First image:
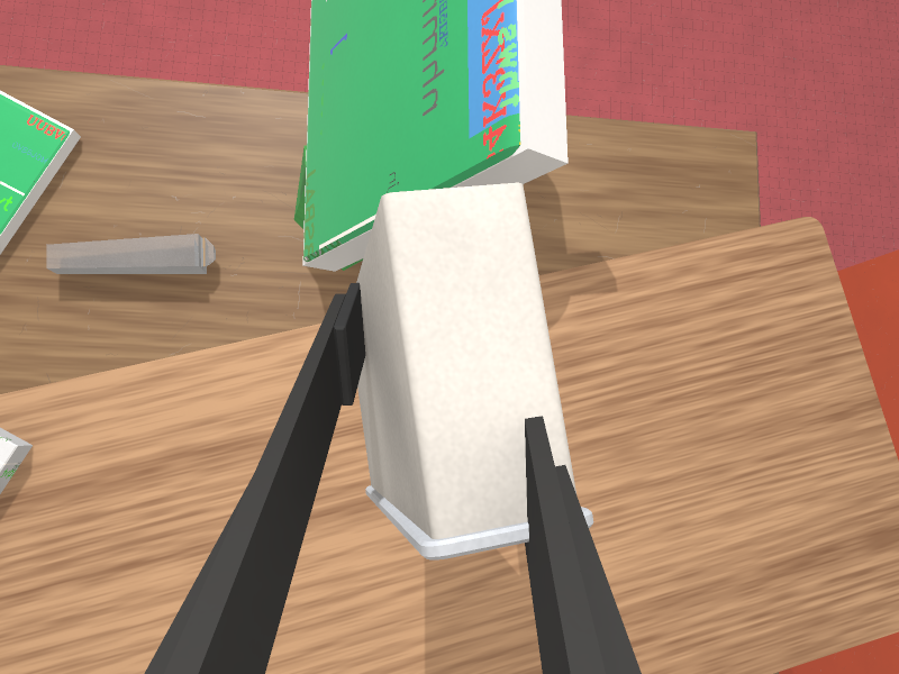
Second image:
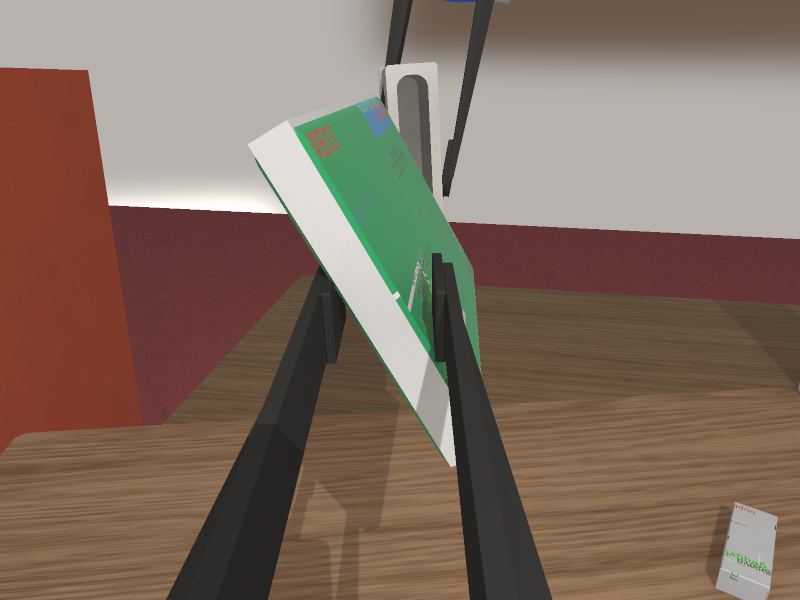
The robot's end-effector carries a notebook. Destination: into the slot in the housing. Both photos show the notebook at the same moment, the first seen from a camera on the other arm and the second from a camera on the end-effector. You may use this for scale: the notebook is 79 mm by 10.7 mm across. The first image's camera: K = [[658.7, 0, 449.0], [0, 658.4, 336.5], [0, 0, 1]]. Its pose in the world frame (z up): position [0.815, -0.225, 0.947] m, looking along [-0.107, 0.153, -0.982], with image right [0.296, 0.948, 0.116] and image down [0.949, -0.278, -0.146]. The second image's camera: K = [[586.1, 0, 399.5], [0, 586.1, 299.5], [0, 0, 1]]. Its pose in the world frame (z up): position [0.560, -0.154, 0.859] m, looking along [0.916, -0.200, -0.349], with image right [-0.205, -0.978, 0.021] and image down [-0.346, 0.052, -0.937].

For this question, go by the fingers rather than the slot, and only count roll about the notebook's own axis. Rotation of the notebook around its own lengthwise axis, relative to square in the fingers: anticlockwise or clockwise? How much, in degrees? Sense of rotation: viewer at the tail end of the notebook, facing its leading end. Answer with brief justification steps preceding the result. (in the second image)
Across its leading end, its midline runs from (365, 100) to (464, 278)
Square in the fingers, that would run from (415, 85) to (418, 289)
So it's rolled about 28° anticlockwise
=> 28 deg anticlockwise
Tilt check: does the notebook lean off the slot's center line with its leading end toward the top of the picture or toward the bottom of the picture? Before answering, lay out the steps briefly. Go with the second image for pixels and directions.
Leading end at (416, 193)
50 mm back along its center line: (406, 227)
If it were straight, that would be at (431, 221)
The difference has a component of 5.8 px toward the bottom of the picture
At about 3.27 px/mm, that's 5.8 / 3.27 = 1.8 mm
Its tail end leans asin(1.8 / 50) = 2° that way, so its leading end points toward the top of the picture
=> Up
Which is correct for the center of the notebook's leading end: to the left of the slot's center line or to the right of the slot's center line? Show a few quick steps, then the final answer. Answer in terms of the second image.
Leading end at (416, 193), slot at (417, 183)
Gap along the axis ≈ 9.5 mm
Pushed straight in, it lands at (414, 189)
Its miss has a component of 2.8 px to the left
Scale that way ≈ 2.52 px/mm
Offset = 2.8 / 2.52 = 1.1 mm
=> Left
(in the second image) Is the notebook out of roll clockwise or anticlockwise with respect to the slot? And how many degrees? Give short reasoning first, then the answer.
Across its leading end, its midline runs from (365, 100) to (464, 278)
Matched to the slot, that would run from (410, 85) to (422, 289)
So it's rolled about 26° anticlockwise
=> 26 deg anticlockwise
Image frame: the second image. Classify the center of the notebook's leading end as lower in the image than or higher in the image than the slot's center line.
Lower
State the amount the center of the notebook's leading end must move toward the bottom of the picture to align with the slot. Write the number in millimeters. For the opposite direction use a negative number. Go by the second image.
-2.7
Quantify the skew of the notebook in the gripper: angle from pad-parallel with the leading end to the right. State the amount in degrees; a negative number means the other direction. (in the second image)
4
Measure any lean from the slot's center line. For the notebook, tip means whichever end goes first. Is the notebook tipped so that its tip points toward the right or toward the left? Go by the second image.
Its tip points toward the right.
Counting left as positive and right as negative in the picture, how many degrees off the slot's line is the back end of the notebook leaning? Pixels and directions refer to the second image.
9°
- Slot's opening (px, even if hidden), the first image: (408, 269)
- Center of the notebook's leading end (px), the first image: (405, 226)
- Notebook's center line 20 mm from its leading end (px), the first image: (406, 133)
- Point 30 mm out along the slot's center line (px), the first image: (386, 124)
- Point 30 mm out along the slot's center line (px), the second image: (425, 195)
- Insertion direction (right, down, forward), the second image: [-0.06, -0.34, 0.94]
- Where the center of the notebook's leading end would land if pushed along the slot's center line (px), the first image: (412, 271)
